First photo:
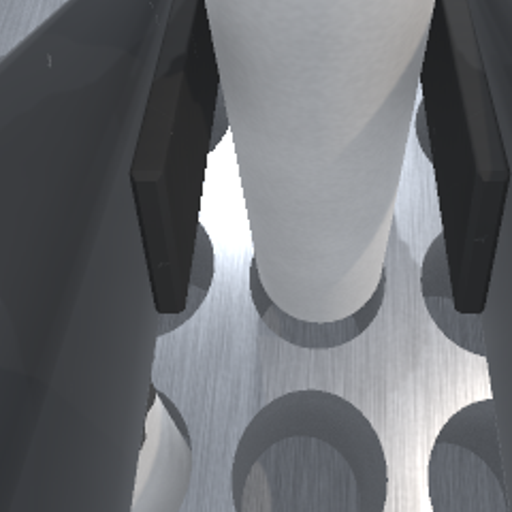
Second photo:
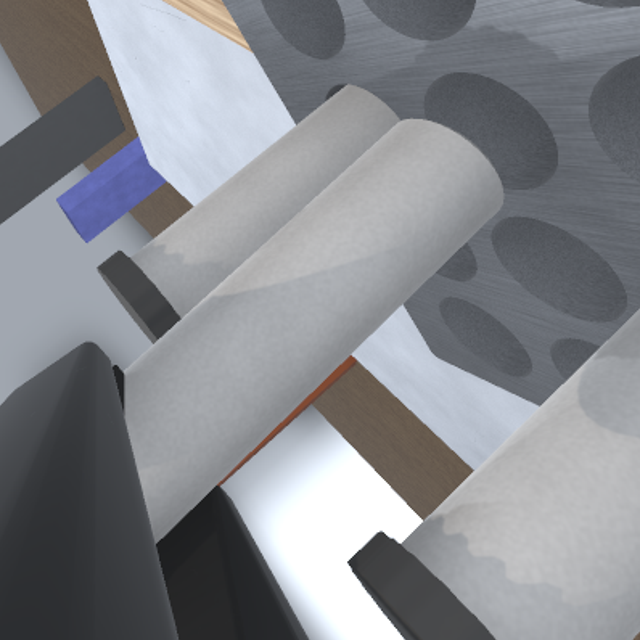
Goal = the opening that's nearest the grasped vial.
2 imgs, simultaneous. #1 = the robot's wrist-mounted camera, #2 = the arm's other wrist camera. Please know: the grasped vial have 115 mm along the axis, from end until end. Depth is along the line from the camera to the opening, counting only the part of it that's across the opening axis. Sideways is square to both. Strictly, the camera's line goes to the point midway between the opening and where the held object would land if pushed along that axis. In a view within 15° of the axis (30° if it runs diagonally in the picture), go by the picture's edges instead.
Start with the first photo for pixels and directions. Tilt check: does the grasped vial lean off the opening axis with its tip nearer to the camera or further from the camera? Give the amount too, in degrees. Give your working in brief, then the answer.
If it were straight, the grasped vial would be seen about 18° from end-on
It's seen about 18° from end-on
Its rear end leans 18 - 18 = 0°
=> 0°
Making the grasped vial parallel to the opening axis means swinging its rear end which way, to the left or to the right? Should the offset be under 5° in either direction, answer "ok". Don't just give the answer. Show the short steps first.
Tip at (319, 258)
50 mm back along its center line: (319, 123)
If it were straight, that would be at (339, 123)
The difference has a component of 18.9 px to the left
At about 8.38 px/mm, that's 18.9 / 8.38 = 2.3 mm
Its rear end leans asin(2.3 / 50) = 3° that way, so its tip points to the right
=> ok
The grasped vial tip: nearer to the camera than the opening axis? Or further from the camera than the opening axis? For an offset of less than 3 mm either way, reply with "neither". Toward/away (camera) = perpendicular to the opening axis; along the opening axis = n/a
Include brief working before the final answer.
The first photo: tip at (319, 258), opening at (317, 275)
The second photo: tip at (447, 164), opening at (485, 132)
Let g be the gap along the axis, d the offset away from the first photo's camera, and s the offset to the right in the first photo
s ≈ 0.0 mm
In the first photo it looks 2.8 mm out along the axis: 0.29 g + 0.96 d = 2.8
In the second photo it looks 7.5 mm out along the axis: 0.81 g + 0.46 d - 0.36 s = 7.5
Solving: g = 9.2 mm, d = 0.1 mm
=> neither
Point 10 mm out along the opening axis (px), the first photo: (320, 257)
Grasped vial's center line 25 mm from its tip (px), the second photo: (342, 263)
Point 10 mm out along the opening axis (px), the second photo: (444, 168)
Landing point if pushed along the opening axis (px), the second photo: (484, 132)
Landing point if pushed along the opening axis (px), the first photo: (317, 274)
